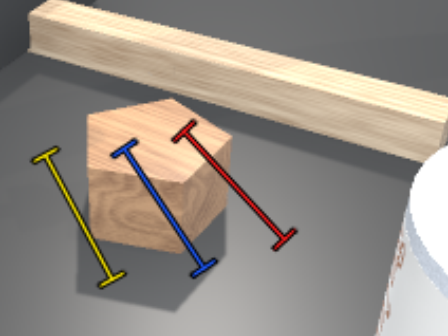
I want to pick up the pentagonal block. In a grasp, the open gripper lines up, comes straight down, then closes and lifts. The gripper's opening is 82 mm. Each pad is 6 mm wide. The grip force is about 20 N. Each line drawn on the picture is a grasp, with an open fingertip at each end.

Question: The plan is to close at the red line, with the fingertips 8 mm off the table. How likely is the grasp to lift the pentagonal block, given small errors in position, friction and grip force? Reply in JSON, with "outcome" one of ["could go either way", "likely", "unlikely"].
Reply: {"outcome": "unlikely"}
